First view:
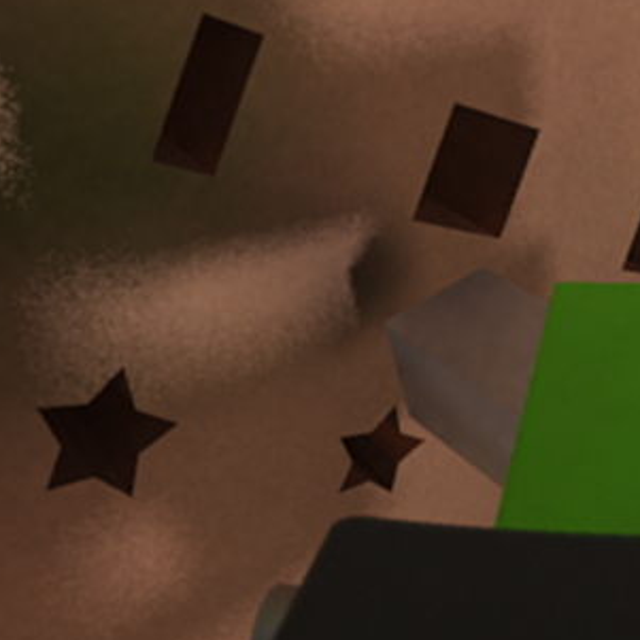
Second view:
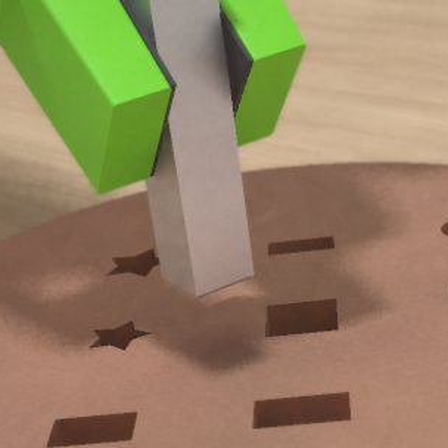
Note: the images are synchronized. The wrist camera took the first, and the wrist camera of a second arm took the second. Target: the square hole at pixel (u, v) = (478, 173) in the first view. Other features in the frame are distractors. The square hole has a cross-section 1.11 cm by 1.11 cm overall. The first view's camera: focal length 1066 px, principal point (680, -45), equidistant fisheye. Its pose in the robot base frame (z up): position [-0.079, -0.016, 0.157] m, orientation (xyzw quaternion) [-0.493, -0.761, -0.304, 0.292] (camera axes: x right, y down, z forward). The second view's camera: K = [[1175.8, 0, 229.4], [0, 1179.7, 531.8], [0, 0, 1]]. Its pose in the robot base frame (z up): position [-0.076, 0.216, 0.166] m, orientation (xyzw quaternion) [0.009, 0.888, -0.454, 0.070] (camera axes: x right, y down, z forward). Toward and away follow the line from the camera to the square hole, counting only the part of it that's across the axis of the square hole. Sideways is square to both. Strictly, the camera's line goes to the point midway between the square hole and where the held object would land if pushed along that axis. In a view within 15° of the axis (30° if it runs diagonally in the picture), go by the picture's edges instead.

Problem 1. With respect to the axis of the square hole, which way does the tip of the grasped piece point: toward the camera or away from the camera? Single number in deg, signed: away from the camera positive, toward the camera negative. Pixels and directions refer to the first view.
0
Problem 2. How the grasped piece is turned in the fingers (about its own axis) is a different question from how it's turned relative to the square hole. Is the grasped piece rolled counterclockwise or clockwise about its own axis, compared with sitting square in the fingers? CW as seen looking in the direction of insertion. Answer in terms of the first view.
counterclockwise
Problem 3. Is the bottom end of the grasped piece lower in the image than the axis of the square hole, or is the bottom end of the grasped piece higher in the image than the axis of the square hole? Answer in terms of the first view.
lower
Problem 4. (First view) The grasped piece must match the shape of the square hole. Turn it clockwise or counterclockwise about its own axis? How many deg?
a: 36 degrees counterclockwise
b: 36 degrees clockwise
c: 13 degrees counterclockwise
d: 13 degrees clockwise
b
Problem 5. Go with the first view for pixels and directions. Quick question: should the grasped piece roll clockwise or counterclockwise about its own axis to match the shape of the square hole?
clockwise
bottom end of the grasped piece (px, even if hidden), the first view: (440, 338)
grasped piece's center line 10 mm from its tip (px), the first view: (517, 390)
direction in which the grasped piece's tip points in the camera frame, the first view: [-0.74, -0.17, 0.65]
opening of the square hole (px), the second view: (301, 317)
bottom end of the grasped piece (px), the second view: (208, 280)
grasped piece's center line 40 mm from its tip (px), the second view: (166, 4)
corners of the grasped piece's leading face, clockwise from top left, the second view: (169, 281), (217, 263), (248, 278), (199, 298)
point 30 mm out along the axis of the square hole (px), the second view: (280, 120)
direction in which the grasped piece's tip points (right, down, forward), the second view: [0.13, 0.81, 0.57]
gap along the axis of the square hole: 6.2 mm
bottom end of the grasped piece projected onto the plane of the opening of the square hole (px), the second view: (214, 316)
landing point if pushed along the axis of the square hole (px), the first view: (399, 309)
